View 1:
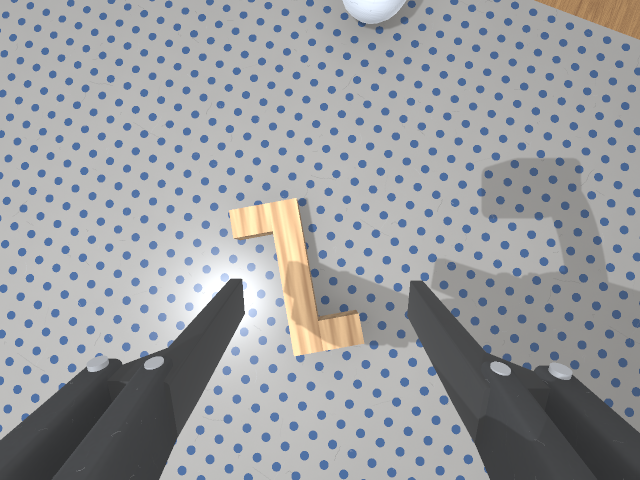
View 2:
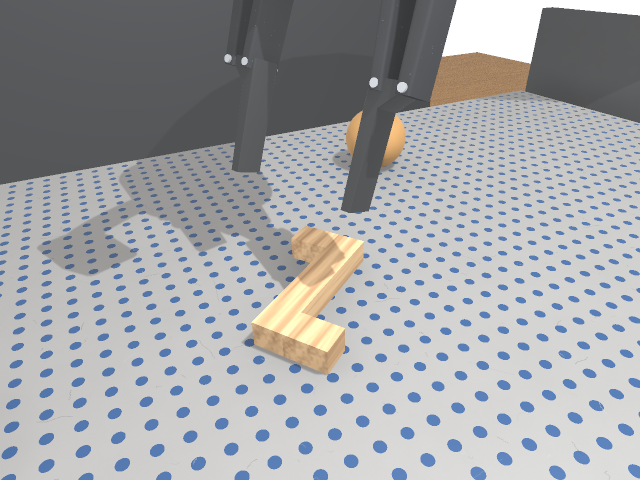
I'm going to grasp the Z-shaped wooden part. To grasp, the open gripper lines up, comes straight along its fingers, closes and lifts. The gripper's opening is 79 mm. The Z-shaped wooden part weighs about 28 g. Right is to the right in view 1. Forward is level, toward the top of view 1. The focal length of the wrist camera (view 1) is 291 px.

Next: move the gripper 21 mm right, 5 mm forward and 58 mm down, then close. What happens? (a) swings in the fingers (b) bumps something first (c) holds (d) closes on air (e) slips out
b
